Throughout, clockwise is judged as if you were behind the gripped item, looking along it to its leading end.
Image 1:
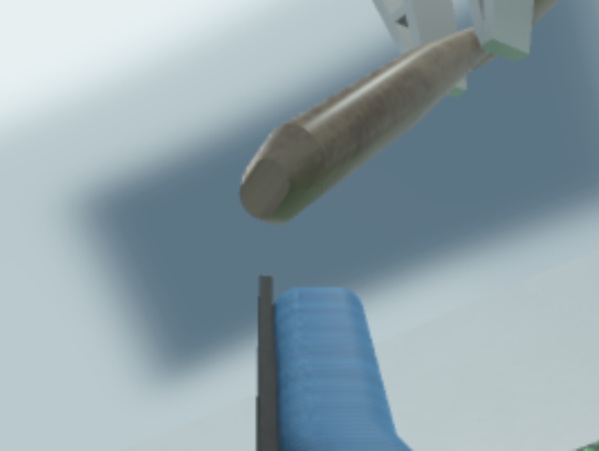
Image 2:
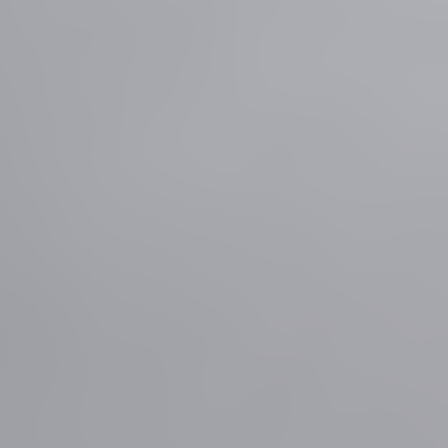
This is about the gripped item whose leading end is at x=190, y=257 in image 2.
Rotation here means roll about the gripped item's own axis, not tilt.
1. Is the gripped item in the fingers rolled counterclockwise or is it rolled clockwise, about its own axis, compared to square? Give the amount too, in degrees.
clockwise, 16°
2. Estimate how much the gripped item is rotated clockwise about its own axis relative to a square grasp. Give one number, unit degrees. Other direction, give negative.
16
